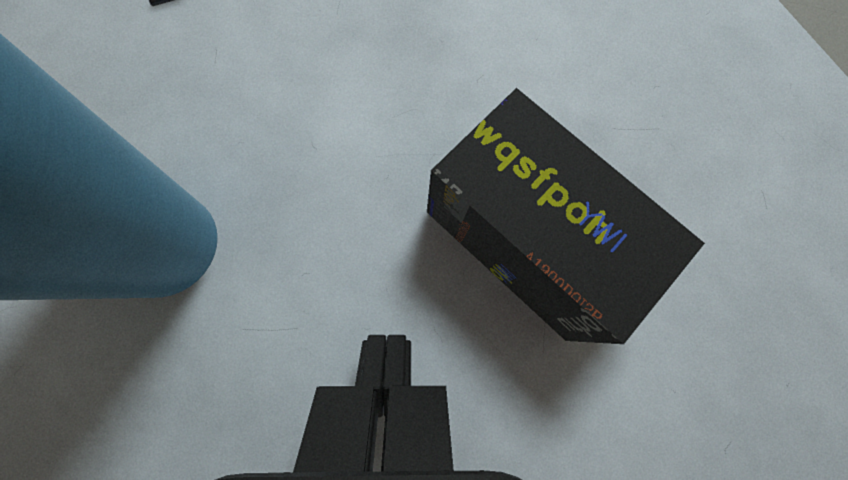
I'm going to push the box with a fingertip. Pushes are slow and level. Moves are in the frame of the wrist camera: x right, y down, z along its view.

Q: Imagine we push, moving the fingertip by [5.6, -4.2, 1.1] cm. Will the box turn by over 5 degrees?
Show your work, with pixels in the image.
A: The push goes from [387, 348] to [529, 237].
In the image, it goes mostly right.
The center of mass is at [543, 225]. Projected to the push's height, it's at [533, 233].
The push's line passes through the center of mass.
Pushing right, through the center of mass, slides it with almost no turn.
Answer: No
